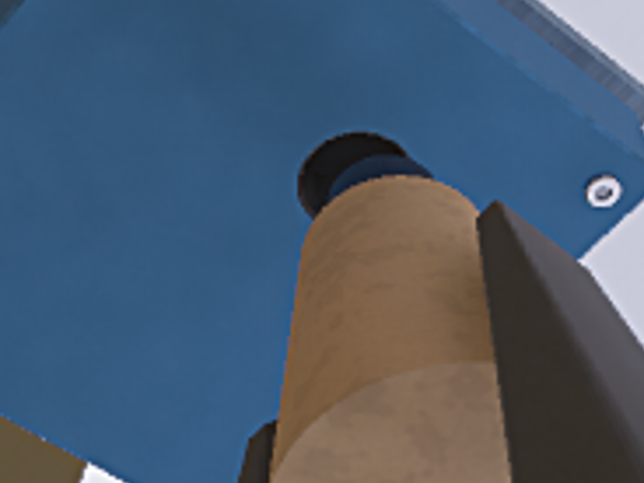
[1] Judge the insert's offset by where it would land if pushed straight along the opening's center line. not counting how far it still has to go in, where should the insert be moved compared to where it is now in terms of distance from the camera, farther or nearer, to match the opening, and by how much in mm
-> farther, 4.4 mm
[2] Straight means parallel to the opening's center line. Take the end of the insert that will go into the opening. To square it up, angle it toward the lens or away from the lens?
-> Toward the lens
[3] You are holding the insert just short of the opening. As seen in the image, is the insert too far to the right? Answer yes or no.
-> Yes
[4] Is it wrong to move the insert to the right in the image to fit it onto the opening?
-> Yes
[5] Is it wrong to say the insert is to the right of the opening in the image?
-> No
